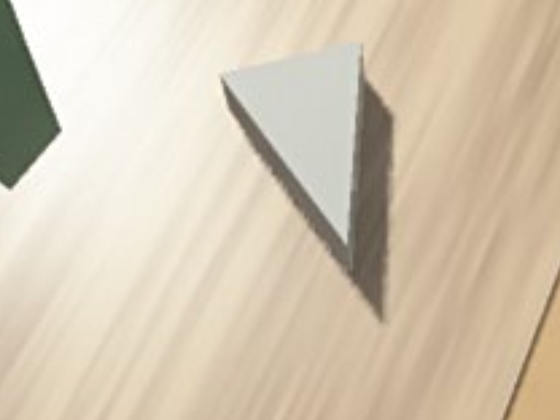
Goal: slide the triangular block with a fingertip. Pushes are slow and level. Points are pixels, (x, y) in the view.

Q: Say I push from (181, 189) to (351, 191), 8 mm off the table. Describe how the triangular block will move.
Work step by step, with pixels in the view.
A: In the view, it goes mostly right.
The center of mass is at (311, 133).
The push's line passes below the center of mass.
Pushing right, below the center of mass, turns it counterclockwise.
Answer: It slides, and turns counterclockwise by about 35° (seen from above).
